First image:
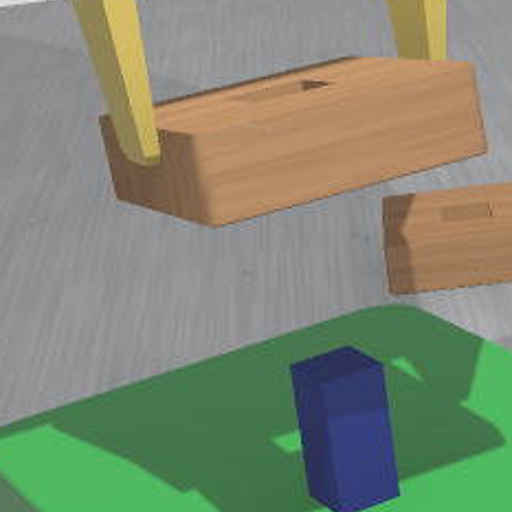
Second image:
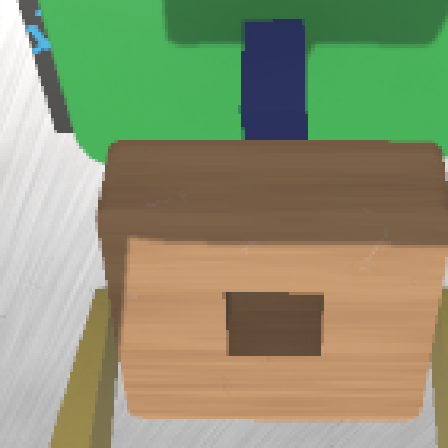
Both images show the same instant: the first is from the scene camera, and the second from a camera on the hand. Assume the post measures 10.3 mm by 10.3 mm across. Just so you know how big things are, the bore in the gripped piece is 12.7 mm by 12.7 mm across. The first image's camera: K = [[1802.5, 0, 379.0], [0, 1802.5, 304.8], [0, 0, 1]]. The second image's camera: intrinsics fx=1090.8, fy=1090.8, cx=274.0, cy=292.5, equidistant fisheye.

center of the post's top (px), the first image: (335, 364)
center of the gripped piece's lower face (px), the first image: (295, 176)
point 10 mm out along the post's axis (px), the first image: (326, 301)
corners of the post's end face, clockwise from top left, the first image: (289, 364), (348, 345), (382, 363), (322, 384)
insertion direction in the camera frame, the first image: [0.12, 0.93, 0.35]
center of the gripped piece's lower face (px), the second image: (275, 256)
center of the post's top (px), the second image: (275, 133)
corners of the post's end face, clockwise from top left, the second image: (240, 112), (306, 109), (308, 154), (245, 156)
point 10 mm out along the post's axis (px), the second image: (275, 180)
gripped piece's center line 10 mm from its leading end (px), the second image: (274, 310)
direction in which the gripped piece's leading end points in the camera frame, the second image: [0.01, -0.74, 0.67]
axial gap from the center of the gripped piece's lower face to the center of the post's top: 28.3 mm
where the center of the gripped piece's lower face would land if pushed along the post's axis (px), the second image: (275, 112)
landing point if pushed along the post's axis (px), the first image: (321, 354)
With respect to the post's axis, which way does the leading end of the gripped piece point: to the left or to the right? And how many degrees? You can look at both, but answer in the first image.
3 deg right
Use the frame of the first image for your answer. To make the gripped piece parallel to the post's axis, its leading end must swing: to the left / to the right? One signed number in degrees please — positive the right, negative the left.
-3
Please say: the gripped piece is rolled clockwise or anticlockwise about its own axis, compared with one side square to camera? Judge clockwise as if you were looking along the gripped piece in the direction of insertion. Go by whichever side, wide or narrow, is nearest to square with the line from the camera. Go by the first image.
anticlockwise
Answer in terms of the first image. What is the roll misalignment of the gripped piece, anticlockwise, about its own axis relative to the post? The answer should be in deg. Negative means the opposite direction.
-3
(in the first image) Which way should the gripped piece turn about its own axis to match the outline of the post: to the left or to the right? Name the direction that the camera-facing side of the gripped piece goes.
right
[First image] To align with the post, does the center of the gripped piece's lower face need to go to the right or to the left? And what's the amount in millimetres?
1.9 mm right
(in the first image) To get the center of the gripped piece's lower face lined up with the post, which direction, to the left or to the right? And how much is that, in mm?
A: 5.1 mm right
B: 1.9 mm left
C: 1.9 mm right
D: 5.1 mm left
C
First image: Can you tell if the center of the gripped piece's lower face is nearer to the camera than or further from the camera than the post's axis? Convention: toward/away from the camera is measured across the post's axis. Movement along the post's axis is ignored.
further
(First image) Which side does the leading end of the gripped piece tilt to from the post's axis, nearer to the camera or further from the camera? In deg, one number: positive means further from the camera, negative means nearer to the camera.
-6
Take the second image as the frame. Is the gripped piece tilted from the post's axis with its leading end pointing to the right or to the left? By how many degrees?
0 deg
